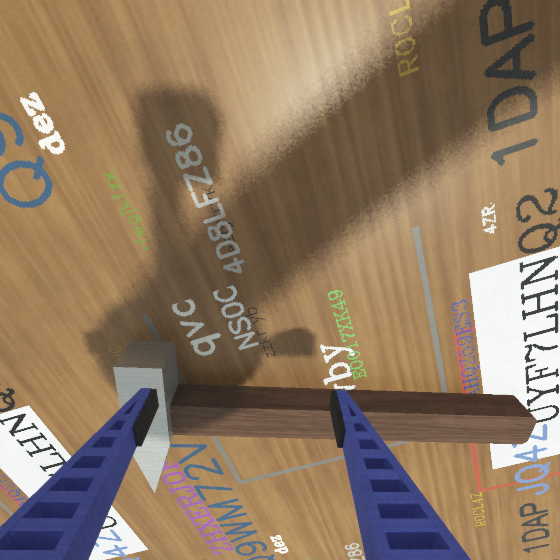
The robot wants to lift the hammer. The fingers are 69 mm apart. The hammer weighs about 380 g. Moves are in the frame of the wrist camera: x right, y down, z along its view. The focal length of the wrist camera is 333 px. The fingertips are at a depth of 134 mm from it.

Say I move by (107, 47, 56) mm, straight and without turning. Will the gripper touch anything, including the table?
No.

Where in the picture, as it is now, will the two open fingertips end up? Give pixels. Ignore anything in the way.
(382, 444) and (502, 445)

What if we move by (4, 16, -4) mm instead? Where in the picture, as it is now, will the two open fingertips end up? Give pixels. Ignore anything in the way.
(164, 440) and (341, 442)

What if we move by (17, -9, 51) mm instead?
(222, 347) and (346, 348)

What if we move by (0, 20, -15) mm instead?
(142, 468) and (336, 469)

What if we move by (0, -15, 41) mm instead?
(186, 341) and (318, 343)
